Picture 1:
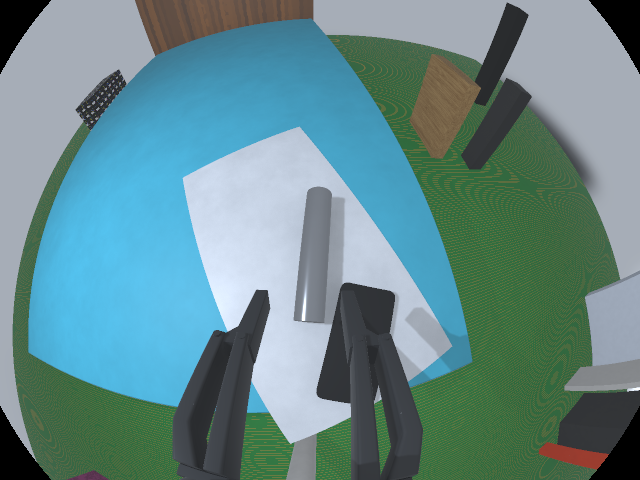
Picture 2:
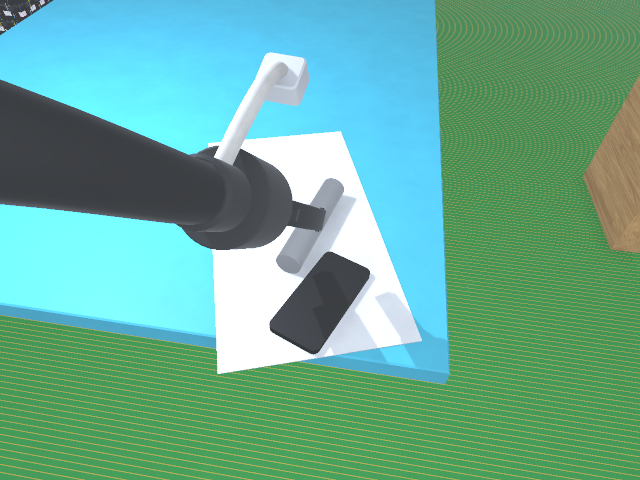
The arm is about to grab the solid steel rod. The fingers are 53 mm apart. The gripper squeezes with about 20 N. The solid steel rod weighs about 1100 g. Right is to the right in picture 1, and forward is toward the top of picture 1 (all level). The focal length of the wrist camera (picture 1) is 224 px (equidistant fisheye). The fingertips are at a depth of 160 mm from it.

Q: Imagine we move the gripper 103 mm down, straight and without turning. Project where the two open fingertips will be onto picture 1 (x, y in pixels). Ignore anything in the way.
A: (287, 312) and (332, 312)

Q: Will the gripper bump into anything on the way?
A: Yes.
